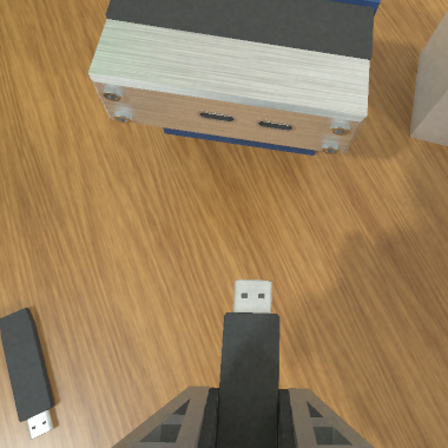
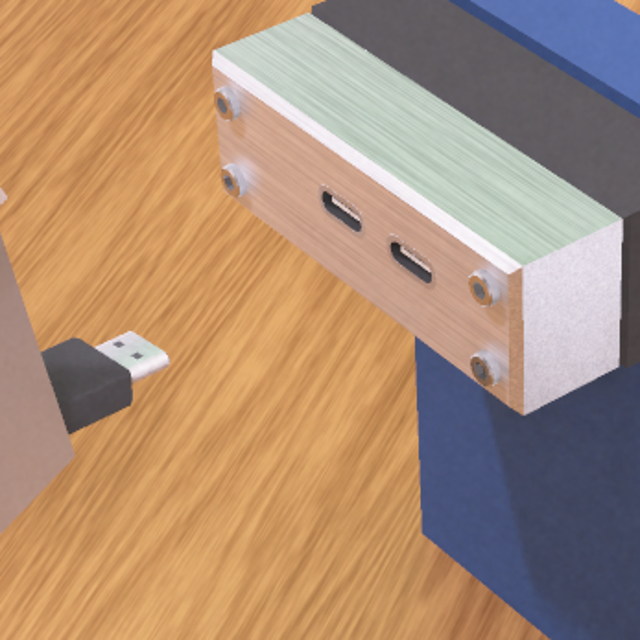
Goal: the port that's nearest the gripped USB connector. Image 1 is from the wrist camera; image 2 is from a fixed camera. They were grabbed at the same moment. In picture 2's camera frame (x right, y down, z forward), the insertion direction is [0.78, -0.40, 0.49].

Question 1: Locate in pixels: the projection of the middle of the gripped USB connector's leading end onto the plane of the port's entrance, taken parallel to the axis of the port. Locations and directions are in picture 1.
x=276, y=117

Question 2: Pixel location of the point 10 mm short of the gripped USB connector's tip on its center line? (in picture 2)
x=85, y=378

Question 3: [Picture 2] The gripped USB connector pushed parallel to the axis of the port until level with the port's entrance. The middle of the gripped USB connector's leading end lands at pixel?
x=408, y=230

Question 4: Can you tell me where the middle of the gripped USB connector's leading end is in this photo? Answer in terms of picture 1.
x=253, y=281

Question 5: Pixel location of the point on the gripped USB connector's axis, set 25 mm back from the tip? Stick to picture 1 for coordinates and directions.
x=248, y=413

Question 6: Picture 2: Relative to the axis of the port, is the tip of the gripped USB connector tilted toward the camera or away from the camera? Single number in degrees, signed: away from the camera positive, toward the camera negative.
+7

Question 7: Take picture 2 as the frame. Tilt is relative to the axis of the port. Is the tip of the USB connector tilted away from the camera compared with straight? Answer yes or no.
yes

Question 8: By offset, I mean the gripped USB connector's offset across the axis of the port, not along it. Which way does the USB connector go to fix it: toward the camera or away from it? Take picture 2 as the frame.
Away from the camera, 3 mm.

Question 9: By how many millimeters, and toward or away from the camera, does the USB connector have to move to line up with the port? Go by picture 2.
3 mm away from the camera.

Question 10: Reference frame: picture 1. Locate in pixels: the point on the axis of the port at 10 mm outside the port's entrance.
x=270, y=160

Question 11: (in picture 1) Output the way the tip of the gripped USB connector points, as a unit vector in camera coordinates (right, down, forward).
[0.02, -0.86, 0.50]

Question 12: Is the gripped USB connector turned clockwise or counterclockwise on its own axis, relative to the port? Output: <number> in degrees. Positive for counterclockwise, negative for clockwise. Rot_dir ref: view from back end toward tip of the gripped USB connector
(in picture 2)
+3

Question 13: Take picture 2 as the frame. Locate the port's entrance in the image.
x=411, y=262

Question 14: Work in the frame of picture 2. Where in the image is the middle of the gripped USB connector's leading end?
x=149, y=348

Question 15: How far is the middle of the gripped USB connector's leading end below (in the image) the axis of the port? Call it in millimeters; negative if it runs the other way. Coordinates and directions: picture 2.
-4

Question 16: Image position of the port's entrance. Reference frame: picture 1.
x=275, y=125
